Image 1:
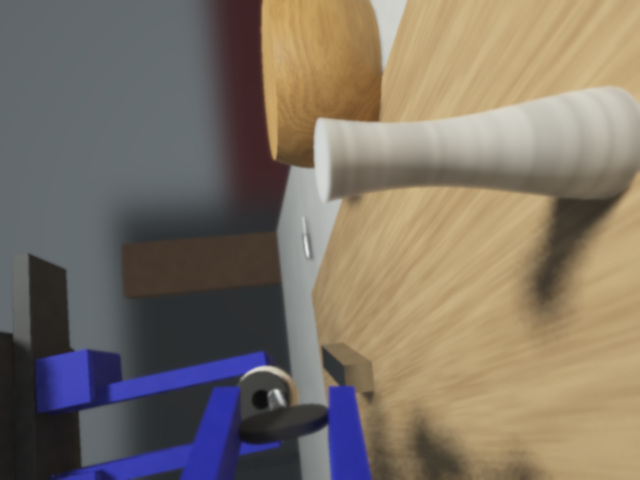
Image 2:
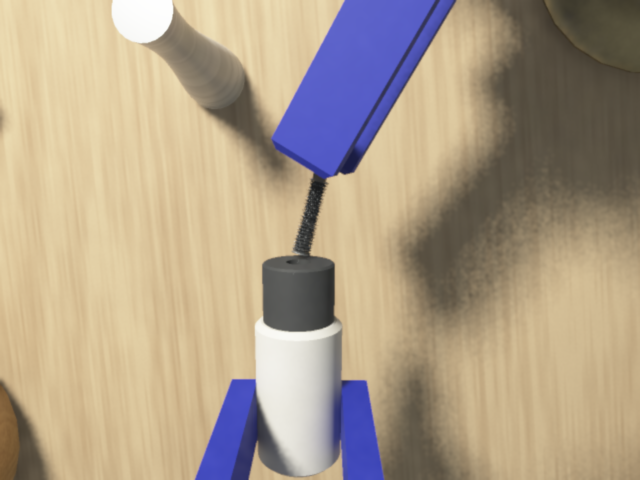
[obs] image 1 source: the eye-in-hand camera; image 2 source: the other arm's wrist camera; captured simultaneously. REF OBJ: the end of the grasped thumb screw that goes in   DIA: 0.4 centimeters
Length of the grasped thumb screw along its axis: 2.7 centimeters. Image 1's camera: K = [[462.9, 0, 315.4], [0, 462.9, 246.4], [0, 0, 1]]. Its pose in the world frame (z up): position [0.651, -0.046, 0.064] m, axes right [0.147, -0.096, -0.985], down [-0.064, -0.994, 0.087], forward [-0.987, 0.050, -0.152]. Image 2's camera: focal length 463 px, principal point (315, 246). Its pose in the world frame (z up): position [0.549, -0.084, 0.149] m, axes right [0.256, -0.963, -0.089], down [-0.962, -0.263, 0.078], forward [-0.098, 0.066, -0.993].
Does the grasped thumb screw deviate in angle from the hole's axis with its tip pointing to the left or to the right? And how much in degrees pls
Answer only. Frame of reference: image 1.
left, 8 deg
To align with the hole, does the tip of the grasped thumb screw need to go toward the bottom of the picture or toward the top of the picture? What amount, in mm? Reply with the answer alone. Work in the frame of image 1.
down, 0.5 mm
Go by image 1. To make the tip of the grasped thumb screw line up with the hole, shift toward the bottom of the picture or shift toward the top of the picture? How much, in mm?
down, 0.5 mm
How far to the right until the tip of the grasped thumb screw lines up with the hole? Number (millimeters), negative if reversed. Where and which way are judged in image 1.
-3.6
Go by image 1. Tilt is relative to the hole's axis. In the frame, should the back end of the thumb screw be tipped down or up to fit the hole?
up
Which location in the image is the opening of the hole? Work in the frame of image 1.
(261, 399)
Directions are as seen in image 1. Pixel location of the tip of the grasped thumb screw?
(276, 397)
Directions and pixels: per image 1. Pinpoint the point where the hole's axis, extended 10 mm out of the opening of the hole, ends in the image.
(256, 400)
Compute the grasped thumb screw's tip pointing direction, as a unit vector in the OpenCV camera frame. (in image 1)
[-0.16, 0.07, 0.98]
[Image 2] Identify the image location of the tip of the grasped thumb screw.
(300, 254)
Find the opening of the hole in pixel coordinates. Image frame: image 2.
(298, 261)
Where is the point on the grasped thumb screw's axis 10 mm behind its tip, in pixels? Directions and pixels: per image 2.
(313, 204)
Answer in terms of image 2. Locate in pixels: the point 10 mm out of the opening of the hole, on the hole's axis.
(298, 208)
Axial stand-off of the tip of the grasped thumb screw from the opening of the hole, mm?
0.8 mm
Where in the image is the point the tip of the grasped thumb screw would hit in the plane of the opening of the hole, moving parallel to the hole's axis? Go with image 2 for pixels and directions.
(300, 257)
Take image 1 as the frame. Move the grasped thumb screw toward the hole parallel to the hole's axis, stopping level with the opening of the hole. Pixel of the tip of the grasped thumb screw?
(276, 397)
